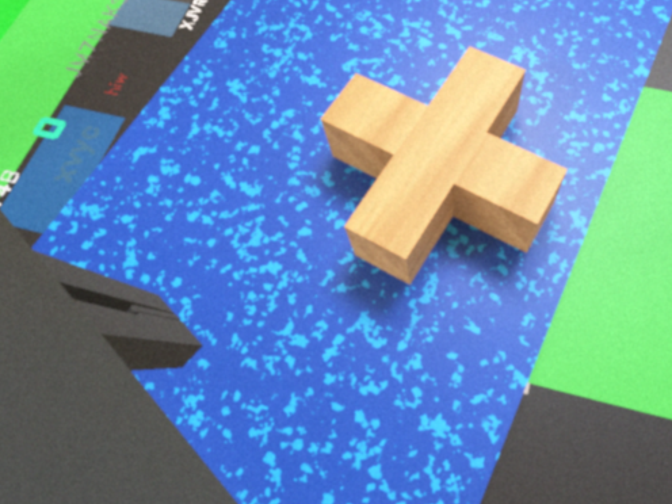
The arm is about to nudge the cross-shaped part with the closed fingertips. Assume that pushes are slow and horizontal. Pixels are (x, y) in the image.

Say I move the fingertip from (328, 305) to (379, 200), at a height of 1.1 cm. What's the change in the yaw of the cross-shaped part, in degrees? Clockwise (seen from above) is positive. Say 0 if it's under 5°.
13
